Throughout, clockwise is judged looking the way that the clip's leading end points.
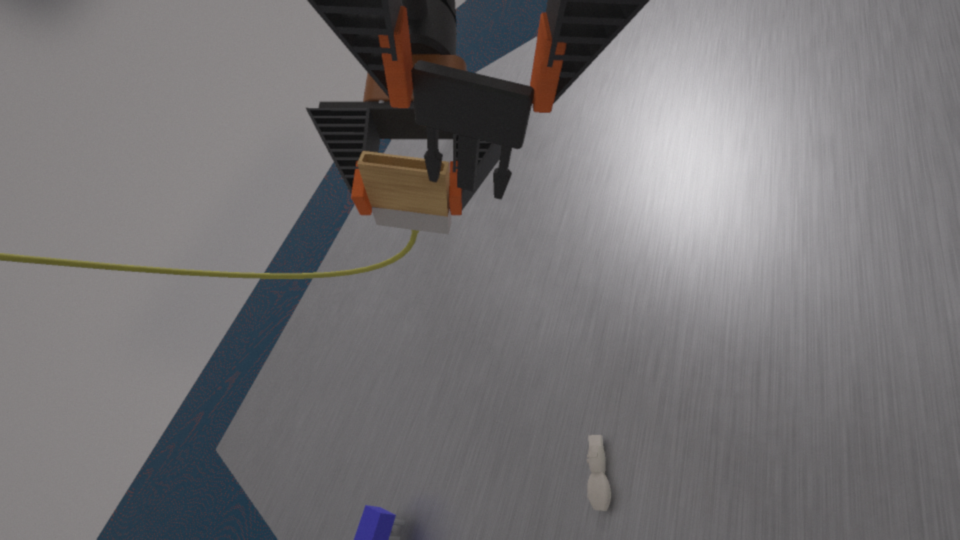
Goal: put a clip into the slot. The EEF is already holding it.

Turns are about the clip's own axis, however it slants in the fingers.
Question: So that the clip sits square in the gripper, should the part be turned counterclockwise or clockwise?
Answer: Counterclockwise
